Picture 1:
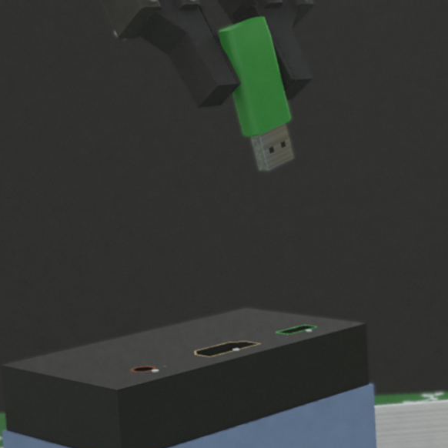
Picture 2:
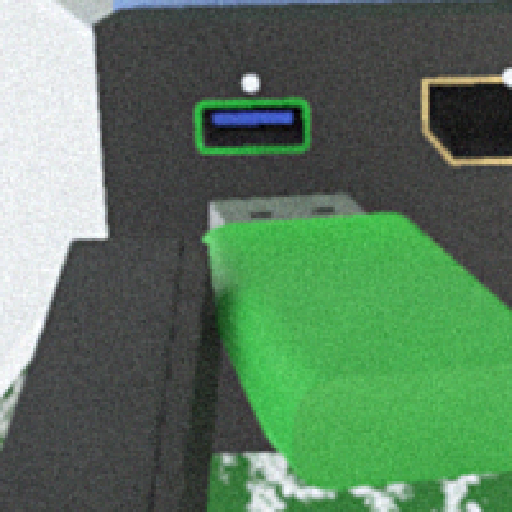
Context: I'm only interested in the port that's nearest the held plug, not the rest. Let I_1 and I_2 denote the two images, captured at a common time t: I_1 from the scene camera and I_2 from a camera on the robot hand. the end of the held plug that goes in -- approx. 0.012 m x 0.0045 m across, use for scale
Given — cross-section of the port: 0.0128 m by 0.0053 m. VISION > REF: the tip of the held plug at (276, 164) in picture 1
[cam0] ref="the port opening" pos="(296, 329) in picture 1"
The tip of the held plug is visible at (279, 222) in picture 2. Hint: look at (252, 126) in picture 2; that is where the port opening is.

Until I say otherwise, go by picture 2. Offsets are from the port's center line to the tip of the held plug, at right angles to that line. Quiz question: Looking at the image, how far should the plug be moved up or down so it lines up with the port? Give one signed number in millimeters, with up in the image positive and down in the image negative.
-2.0 mm
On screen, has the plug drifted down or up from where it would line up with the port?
Up
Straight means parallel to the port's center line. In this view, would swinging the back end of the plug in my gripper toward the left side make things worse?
No
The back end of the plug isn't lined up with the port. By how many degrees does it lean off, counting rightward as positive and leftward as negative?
+14°
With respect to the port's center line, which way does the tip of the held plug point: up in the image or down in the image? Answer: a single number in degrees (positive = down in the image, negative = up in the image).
0
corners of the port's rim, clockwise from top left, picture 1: (276, 332), (304, 325), (316, 327), (288, 334)
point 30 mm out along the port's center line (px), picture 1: (291, 237)
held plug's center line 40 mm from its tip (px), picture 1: (245, 40)
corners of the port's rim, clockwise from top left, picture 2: (200, 106), (303, 104), (304, 146), (202, 148)
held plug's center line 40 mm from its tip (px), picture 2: (408, 390)
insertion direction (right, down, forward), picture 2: [0.00, -0.22, 0.98]
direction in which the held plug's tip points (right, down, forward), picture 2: [-0.25, -0.22, 0.94]
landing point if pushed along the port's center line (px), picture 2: (304, 111)
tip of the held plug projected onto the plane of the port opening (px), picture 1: (286, 333)
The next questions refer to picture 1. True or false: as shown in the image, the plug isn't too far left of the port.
False
